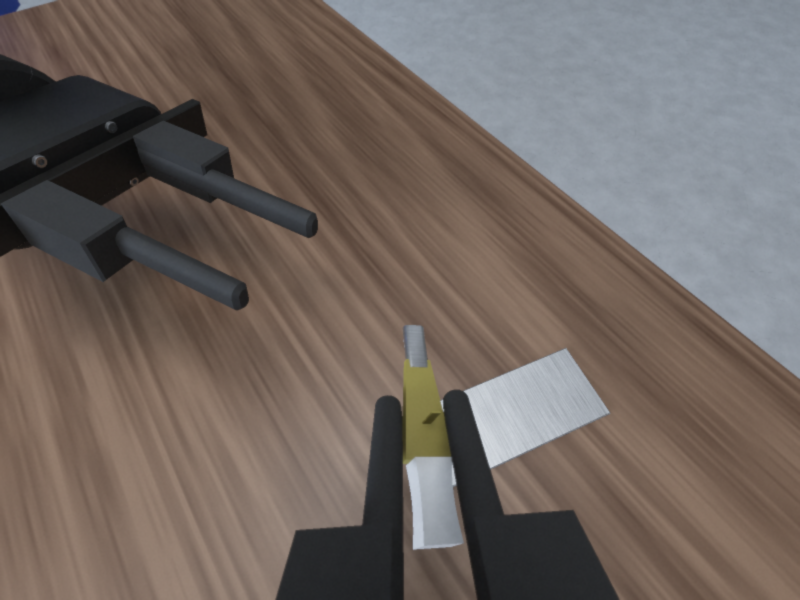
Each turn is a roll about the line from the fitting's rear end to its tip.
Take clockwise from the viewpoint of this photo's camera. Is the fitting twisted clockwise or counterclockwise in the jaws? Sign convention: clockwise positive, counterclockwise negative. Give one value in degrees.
+19
